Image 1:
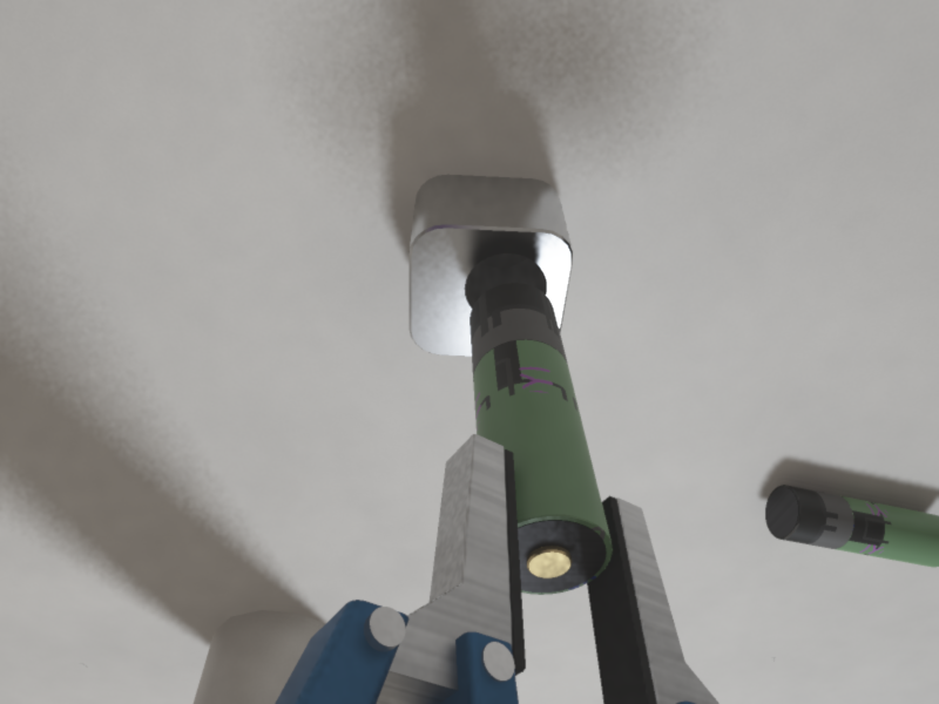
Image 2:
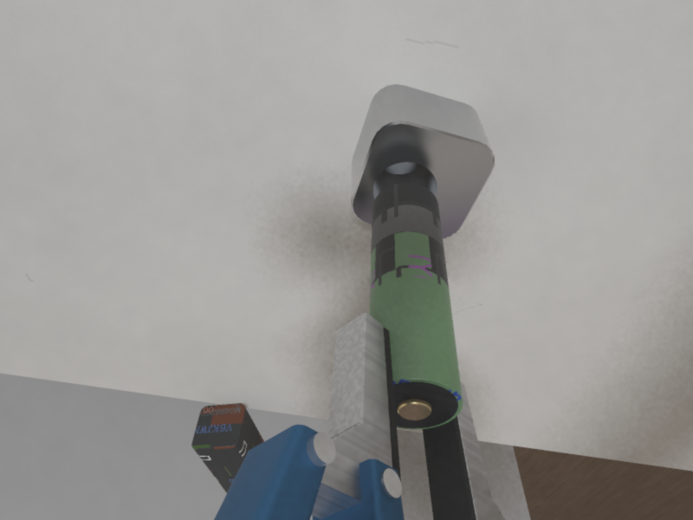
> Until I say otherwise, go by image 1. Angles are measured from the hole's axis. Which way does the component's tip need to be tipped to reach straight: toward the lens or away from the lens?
Toward the lens, by 2°.
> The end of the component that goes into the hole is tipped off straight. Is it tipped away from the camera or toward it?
away
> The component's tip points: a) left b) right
a
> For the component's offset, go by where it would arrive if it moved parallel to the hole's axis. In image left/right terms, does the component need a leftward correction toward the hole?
Yes
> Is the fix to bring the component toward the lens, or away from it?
Toward the lens, 0.6 mm.
